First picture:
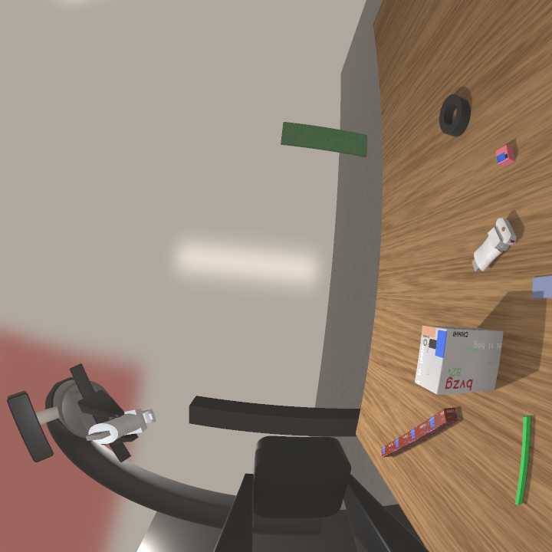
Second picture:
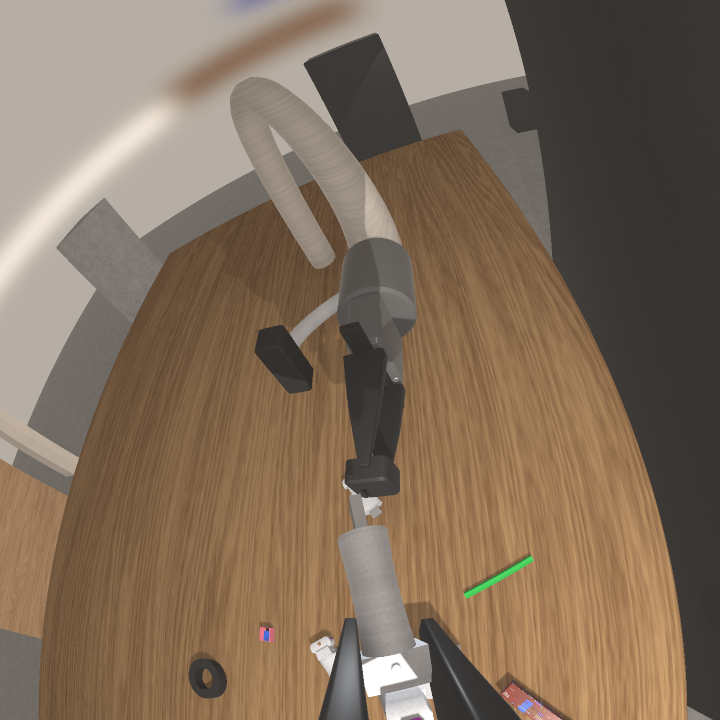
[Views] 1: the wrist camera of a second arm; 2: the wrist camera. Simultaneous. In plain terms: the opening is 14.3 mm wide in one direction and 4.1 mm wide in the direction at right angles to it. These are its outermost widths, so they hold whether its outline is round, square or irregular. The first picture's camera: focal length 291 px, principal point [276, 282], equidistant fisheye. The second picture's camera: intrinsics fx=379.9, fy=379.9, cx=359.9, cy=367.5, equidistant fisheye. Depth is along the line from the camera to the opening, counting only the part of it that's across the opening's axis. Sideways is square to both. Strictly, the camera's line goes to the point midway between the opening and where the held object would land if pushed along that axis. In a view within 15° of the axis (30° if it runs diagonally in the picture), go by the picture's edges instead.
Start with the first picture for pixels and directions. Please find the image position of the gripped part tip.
[93, 437]

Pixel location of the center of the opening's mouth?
[308, 453]

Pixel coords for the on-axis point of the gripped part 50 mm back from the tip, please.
[131, 421]

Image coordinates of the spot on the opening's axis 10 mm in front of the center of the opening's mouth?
[305, 439]

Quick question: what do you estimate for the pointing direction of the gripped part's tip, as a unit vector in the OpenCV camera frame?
[-0.06, -0.20, -0.98]

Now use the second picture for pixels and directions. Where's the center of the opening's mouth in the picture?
[366, 492]

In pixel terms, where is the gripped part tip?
[354, 500]

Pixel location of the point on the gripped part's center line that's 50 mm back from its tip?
[393, 667]

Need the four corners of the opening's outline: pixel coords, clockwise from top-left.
[359, 489], [365, 489], [373, 495], [367, 496]

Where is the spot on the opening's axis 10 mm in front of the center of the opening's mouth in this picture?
[366, 507]

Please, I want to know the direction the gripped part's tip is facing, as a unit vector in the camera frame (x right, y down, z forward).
[-0.21, -0.80, 0.57]

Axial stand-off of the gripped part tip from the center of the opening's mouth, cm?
4.69 cm

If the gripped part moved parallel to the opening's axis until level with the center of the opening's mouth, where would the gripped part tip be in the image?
[360, 372]

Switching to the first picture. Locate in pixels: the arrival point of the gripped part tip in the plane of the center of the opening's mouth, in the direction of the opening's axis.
[52, 478]

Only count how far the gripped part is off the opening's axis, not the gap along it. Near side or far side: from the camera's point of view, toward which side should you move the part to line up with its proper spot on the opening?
Near side

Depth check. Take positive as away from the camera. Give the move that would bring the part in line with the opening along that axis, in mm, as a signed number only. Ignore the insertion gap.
-88.4

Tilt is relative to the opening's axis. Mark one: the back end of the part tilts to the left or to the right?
right

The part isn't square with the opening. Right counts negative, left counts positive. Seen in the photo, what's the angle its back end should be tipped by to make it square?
12°

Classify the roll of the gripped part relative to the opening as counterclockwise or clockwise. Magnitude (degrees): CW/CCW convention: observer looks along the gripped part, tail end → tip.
clockwise, 23°

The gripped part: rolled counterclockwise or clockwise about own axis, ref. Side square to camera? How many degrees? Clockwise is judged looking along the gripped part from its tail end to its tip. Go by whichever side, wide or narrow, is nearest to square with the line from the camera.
counterclockwise, 11°

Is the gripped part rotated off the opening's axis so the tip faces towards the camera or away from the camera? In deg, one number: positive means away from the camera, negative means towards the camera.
-8

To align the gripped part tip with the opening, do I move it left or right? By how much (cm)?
right, 9.28 cm

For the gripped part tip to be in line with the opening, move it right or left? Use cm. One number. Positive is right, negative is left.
9.28

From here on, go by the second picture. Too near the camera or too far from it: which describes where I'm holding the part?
Too near the camera.

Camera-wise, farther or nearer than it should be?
Nearer
